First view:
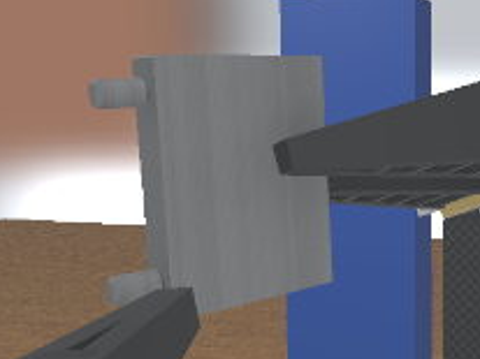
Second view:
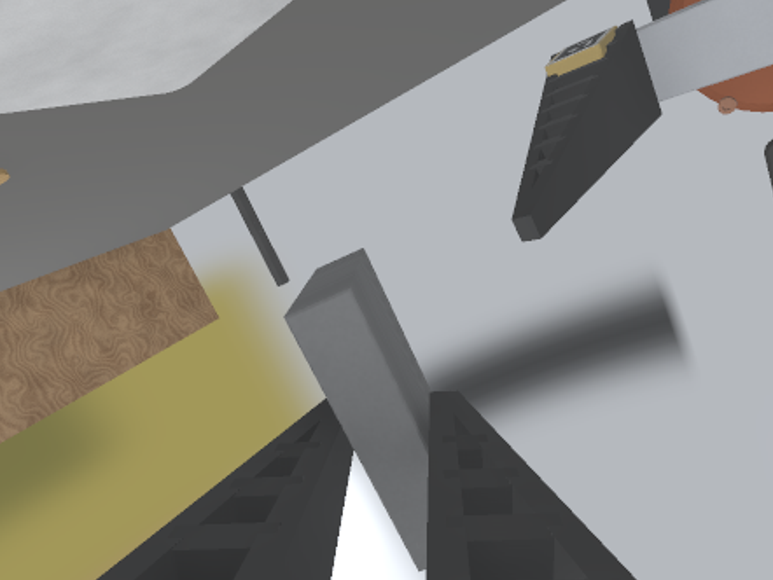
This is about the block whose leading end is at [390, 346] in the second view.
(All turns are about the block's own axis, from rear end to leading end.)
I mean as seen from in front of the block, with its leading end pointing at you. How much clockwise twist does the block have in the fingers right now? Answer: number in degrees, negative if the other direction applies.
19.7
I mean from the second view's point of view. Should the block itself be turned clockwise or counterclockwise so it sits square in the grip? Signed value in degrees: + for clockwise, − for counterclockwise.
19.7
